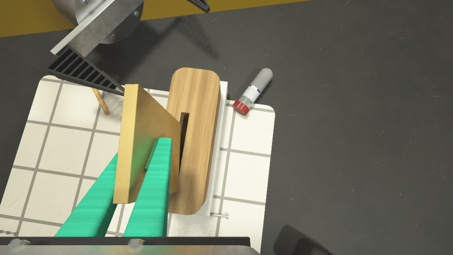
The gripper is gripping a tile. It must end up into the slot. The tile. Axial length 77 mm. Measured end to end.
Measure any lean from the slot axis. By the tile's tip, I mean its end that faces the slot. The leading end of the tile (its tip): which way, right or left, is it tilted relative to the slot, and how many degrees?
Right, 2.6°

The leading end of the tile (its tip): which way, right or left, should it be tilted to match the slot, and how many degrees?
Left, 2.6°

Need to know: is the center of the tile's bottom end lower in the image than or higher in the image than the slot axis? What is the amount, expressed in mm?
Lower, 11.4 mm

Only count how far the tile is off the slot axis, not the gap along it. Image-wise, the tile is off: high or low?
Low

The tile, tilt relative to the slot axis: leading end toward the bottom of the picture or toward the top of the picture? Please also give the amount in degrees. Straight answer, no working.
Down, 1.6 degrees

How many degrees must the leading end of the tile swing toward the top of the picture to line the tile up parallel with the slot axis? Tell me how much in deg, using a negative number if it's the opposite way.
1.6

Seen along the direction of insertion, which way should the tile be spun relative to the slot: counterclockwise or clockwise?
It should be spun clockwise.

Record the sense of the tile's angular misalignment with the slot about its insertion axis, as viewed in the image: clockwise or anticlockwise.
anticlockwise
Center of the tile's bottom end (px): (175, 156)
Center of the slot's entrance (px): (180, 143)
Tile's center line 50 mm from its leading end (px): (150, 148)
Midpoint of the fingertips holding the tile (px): (150, 140)
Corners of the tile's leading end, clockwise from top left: (173, 124), (181, 123), (178, 191), (169, 191)
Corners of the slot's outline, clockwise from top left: (181, 111), (189, 113), (178, 176), (170, 175)
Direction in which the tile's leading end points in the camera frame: [0.04, 0.20, 0.98]
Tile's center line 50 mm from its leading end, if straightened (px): (154, 150)
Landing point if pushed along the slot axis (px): (177, 157)
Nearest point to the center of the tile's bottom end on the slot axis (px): (177, 142)
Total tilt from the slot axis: 3.0 degrees
